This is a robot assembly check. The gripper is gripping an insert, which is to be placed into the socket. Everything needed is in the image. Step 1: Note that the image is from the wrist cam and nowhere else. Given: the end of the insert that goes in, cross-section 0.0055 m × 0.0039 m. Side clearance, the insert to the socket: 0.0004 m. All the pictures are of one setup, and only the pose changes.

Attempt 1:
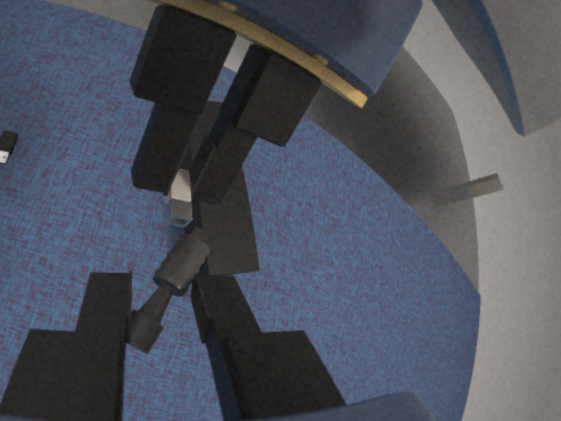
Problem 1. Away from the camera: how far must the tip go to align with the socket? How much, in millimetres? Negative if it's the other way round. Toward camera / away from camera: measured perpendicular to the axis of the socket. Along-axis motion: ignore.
-3
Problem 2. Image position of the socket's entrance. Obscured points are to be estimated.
(178,221)

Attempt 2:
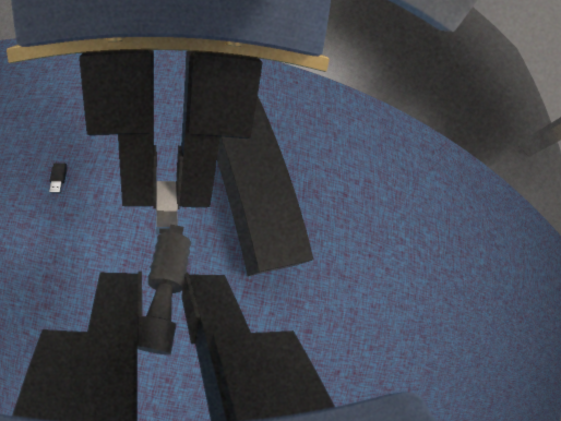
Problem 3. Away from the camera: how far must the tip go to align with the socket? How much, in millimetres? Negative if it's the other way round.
6
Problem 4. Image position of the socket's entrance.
(166,230)

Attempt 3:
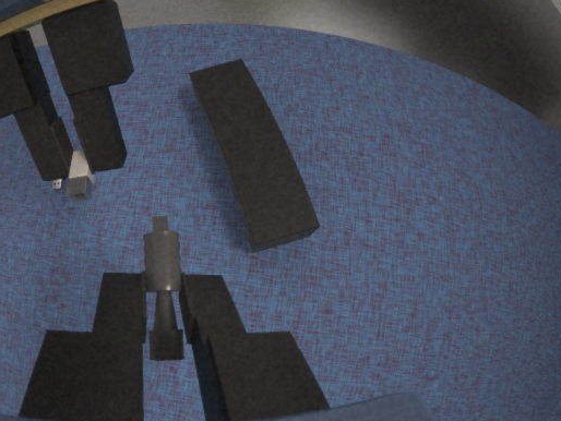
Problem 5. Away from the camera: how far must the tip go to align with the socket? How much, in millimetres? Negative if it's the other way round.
11
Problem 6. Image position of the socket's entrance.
(78,196)

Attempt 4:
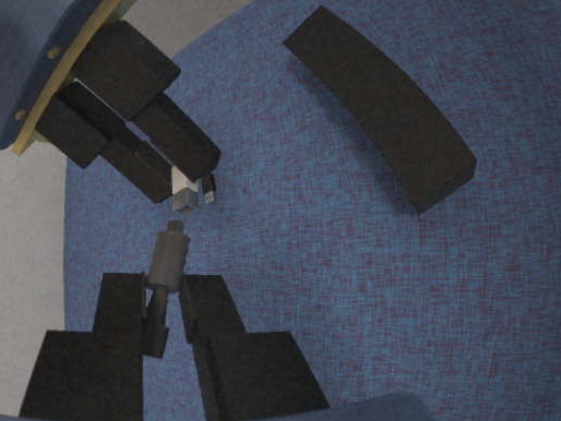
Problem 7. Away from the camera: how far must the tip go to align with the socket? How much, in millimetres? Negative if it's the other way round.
4
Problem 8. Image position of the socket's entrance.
(185,209)

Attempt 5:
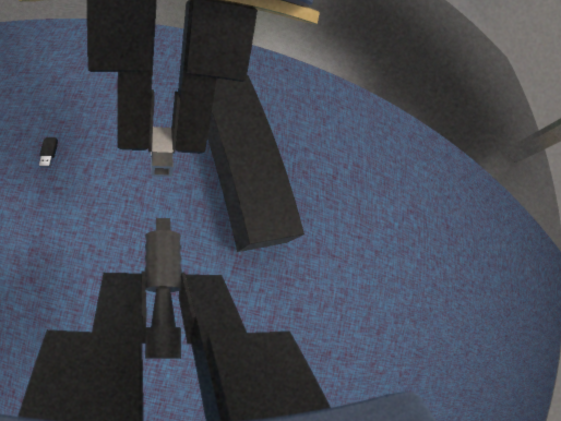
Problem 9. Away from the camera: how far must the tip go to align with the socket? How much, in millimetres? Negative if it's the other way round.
0
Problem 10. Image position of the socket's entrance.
(162,171)

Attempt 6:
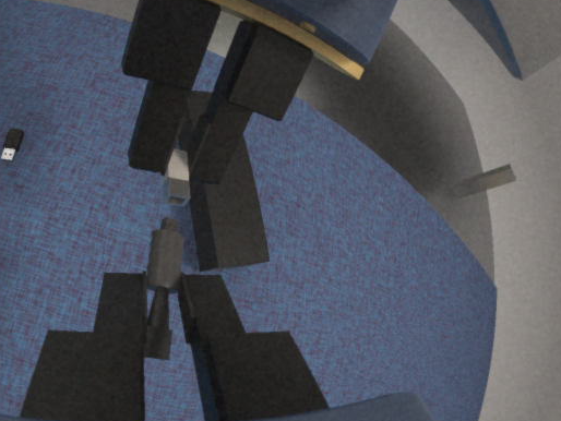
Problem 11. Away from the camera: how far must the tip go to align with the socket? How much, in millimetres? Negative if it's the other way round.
-3
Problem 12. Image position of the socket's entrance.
(176,200)

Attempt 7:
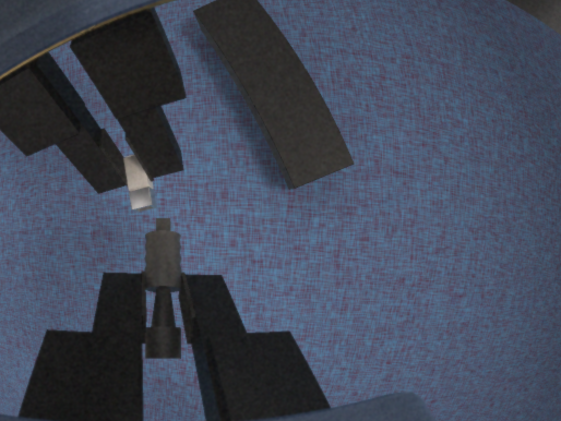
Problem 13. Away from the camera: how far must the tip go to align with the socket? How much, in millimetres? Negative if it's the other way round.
7
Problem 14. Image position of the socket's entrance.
(144,208)

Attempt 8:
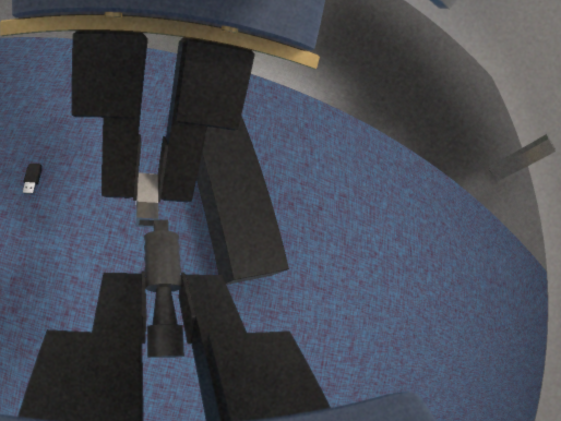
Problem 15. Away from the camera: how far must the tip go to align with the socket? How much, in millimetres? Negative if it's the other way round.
4
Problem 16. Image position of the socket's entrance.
(146,222)
